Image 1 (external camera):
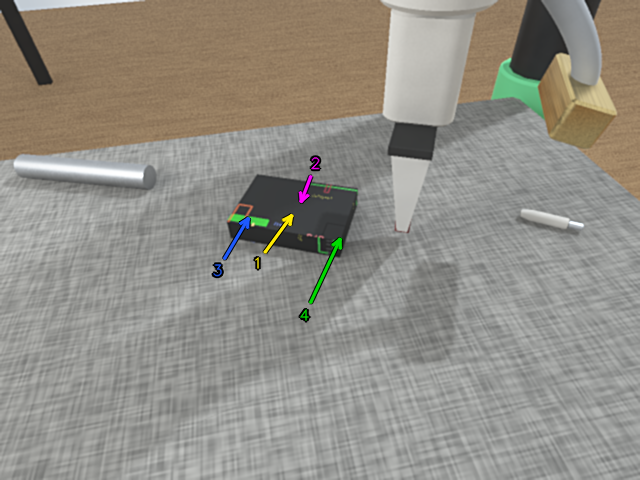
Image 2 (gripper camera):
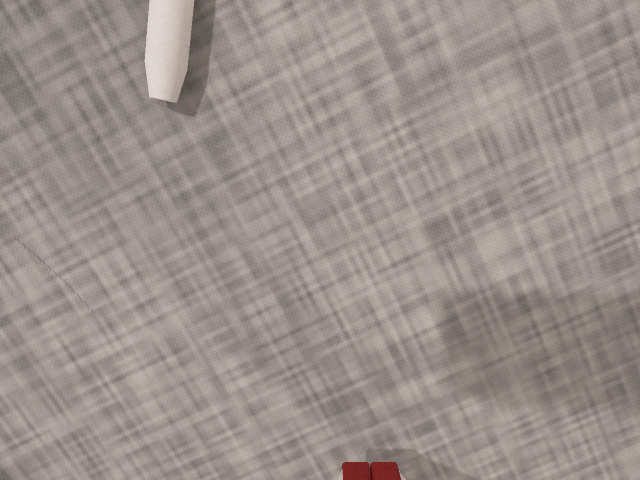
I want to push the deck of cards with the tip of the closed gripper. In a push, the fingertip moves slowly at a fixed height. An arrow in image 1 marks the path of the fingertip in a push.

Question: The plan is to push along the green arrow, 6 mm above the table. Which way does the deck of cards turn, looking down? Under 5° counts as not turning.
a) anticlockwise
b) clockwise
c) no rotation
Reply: a
